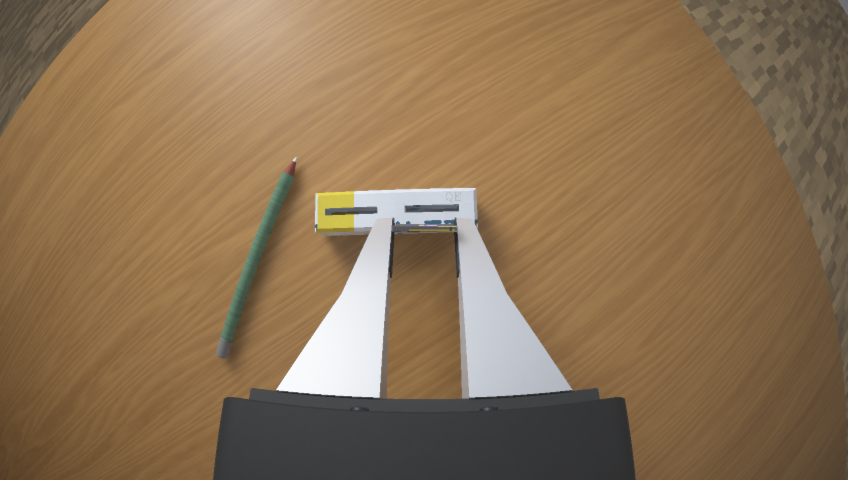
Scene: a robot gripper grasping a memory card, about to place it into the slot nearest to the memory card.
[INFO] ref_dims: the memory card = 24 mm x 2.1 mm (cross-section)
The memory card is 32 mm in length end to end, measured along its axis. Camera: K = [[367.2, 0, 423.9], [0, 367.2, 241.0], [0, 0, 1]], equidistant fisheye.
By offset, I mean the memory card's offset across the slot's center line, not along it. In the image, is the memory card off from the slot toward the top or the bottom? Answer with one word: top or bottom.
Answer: bottom
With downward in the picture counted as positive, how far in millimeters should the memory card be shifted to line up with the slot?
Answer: -8.8 mm
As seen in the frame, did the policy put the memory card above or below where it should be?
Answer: Below
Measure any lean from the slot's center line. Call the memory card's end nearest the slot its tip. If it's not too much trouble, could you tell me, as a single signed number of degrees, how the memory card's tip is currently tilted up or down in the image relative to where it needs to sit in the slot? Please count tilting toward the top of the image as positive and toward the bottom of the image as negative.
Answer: +8.1°
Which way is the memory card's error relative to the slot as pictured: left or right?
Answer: Left
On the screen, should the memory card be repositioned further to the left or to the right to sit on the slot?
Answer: It should be repositioned further to the right.
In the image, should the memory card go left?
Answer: No
